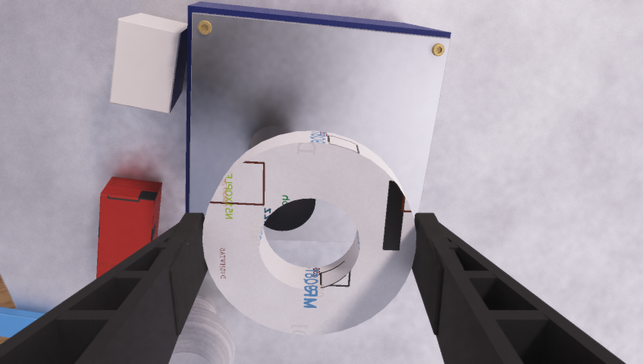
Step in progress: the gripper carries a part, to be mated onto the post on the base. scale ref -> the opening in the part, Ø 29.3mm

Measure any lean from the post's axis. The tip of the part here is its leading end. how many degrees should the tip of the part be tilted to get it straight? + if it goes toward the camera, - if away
+3°

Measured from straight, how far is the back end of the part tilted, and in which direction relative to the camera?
3°, toward the camera

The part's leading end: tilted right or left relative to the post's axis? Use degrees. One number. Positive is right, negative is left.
8

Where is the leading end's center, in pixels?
[310, 226]

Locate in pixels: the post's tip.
[284, 202]

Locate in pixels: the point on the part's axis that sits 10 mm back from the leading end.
[309, 240]

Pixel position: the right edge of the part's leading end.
[407, 207]

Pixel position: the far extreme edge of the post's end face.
[291, 229]

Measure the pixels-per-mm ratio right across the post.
2.8

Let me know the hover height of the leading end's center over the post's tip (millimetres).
23.5 mm

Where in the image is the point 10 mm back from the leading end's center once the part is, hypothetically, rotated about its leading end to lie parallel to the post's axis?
[314, 241]

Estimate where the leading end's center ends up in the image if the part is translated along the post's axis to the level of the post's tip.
[301, 197]

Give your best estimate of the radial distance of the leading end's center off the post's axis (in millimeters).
6.5 mm
